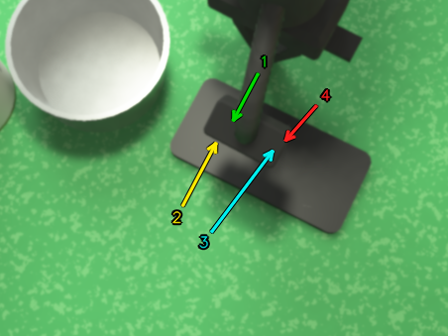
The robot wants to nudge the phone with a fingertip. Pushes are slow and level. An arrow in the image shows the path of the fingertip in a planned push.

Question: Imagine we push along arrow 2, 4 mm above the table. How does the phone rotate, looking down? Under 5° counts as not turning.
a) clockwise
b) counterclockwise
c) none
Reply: a
